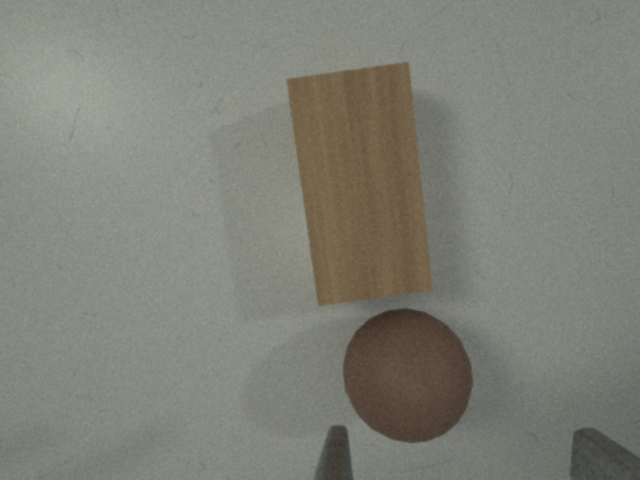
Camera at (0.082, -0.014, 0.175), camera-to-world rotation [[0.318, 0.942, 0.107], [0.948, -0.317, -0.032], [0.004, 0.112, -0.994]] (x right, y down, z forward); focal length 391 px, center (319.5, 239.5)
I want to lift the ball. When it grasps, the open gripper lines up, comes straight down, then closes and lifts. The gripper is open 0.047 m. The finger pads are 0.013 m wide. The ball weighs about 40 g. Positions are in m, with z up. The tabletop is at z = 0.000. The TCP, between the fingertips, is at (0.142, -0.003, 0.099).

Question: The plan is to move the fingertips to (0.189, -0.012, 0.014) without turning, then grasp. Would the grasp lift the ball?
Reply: No.

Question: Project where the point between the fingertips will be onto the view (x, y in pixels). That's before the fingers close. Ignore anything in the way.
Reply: (401, 426)

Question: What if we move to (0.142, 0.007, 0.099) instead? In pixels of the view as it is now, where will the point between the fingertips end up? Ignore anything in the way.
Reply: (505, 438)

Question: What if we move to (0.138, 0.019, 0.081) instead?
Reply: (515, 368)

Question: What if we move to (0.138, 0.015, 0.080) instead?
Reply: (497, 370)
